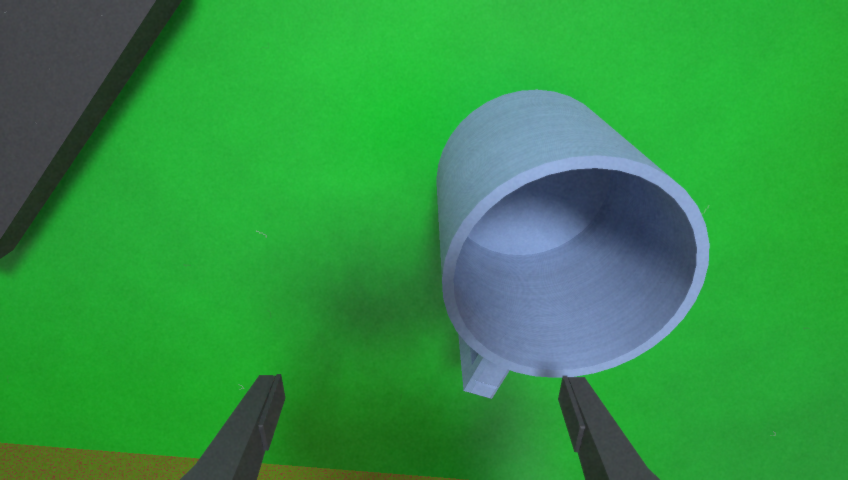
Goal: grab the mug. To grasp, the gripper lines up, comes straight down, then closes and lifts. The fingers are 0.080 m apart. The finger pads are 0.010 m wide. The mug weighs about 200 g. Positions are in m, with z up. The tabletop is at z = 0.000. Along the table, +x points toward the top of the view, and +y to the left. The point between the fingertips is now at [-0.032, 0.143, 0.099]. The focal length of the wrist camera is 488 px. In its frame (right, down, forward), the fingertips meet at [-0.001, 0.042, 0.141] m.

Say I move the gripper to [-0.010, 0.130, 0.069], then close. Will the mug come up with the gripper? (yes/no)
yes
